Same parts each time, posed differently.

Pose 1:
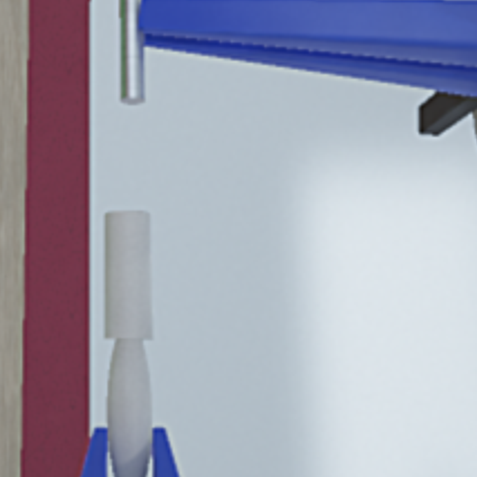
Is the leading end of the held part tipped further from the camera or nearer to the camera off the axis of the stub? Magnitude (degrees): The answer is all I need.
0.0°
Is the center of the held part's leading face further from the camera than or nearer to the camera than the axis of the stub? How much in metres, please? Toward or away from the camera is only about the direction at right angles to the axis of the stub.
0.0028 m further
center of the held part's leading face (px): (127, 213)

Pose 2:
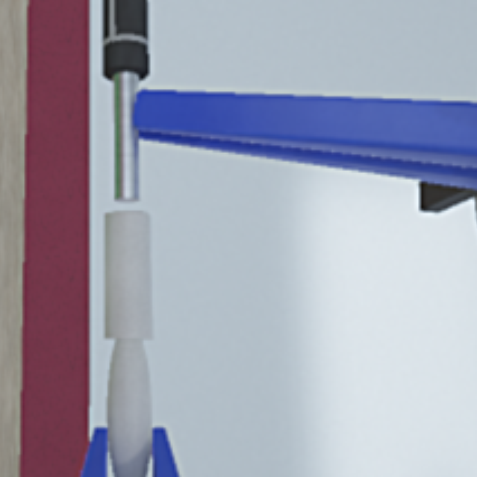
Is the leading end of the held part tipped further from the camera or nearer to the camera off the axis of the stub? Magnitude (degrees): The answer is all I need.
0.0°
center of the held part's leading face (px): (127, 213)

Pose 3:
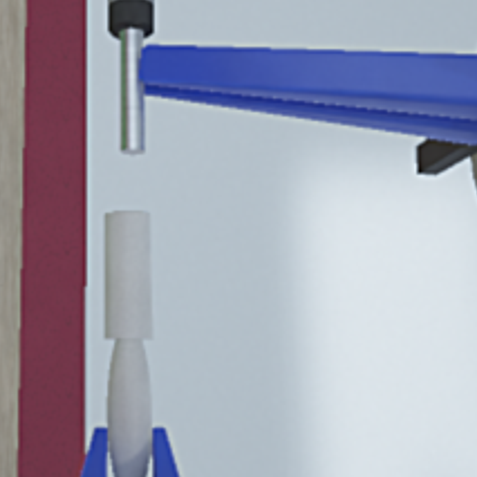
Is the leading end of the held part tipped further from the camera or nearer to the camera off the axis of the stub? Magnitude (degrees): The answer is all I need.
0.0°
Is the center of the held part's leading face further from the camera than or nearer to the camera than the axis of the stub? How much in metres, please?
0.0009 m nearer
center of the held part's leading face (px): (127, 213)

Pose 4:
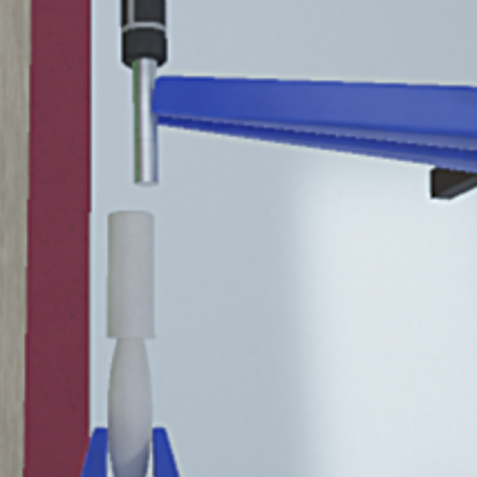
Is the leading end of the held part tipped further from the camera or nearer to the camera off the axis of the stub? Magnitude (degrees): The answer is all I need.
1.6° further
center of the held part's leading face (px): (131, 214)

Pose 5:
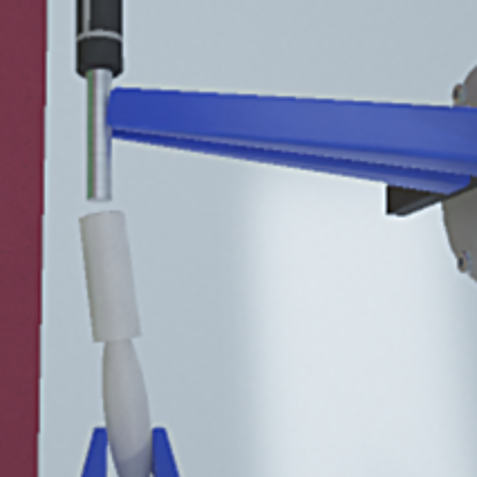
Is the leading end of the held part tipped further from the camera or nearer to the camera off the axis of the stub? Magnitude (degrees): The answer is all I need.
1.1° nearer
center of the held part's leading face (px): (101, 215)

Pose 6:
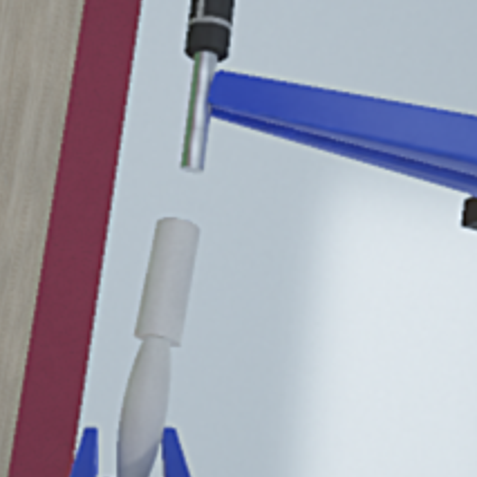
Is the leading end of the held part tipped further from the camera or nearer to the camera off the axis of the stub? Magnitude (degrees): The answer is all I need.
11.5° further
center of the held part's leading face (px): (178, 225)

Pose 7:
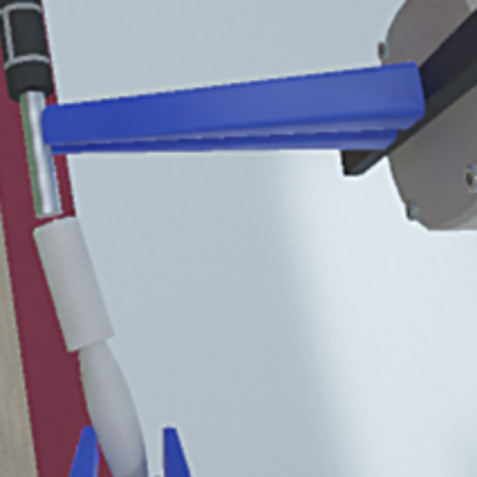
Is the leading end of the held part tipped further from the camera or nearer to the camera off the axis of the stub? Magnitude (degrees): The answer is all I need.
0.4° further
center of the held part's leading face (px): (55, 224)
